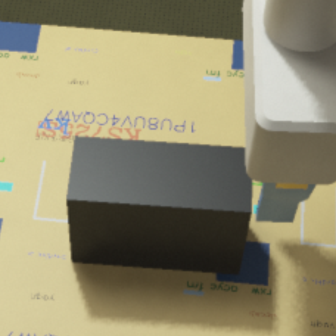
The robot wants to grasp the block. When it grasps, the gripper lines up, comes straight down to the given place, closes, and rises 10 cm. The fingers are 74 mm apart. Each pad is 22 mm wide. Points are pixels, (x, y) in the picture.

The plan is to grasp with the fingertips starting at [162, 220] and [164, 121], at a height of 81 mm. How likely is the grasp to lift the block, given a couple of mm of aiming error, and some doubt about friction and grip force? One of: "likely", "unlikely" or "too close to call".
unlikely
